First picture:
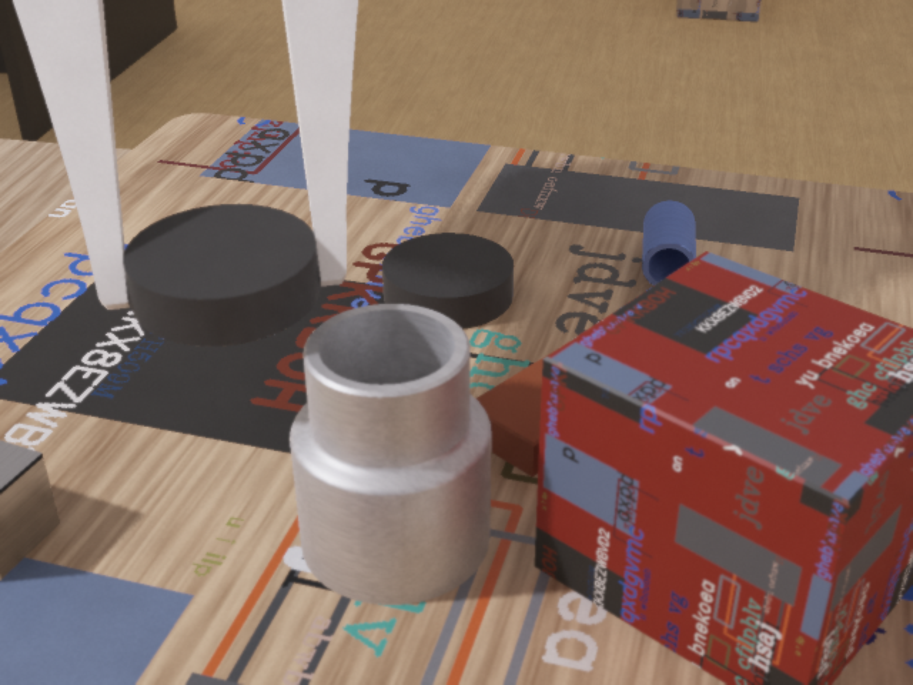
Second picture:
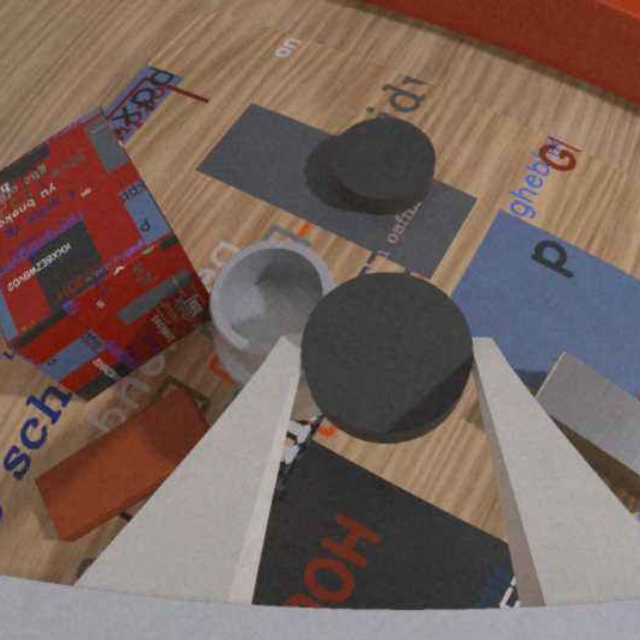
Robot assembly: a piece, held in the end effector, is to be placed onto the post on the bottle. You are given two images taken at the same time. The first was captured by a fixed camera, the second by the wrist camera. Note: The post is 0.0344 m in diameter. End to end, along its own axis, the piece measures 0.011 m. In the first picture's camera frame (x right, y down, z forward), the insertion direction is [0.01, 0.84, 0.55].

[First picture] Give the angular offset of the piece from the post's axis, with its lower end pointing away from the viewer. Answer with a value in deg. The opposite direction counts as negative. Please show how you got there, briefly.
Lower end at x=226, y=294
10 mm back along its center line: x=221, y=254
If it were straight, that would be at x=221, y=253
The difference has a component of 0.5 px toward the viewer
At about 2.28 px/mm, that's 0.5 / 2.28 = 0.2 mm
Its upper end leans asin(0.2 / 10) = 1° that way, so its lower end points away from the viewer
Answer: 1
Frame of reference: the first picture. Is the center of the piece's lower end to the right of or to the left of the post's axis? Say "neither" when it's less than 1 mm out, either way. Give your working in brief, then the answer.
Lower end at x=226, y=294, post at x=386, y=345
Gap along the axis ≈ 3.9 mm
Pushed straight on, it lands at x=229, y=309
Its miss has a component of 153.8 px to the left
Scale that way ≈ 4.77 px/mm
Offset = 153.8 / 4.77 = 32.2 mm
Answer: left
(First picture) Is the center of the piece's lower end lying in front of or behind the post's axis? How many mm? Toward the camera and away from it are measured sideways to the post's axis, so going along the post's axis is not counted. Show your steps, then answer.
The first picture: lower end at x=226, y=294, post at x=386, y=345
The second picture: lower end at x=386, y=365, post at x=270, y=293
Let g be the gap along the axis, d the offset away from the first picture's camera, and s the offset to the right in the first picture
s ≈ -32.3 mm
In the first picture it looks 12.5 mm out along the axis: 0.84 g + 0.55 d + 0.04 s = 12.5
In the second picture it looks -26.5 mm out along the axis: 0.46 g - 0.8 d + 0.39 s = -26.5
Solving: g = 3.7 mm, d = 19.5 mm
Answer: behind, 19.5 mm
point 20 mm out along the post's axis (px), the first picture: x=382, y=260
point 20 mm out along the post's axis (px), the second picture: x=257, y=258
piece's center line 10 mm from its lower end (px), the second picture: x=387, y=350
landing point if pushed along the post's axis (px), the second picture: x=386, y=370
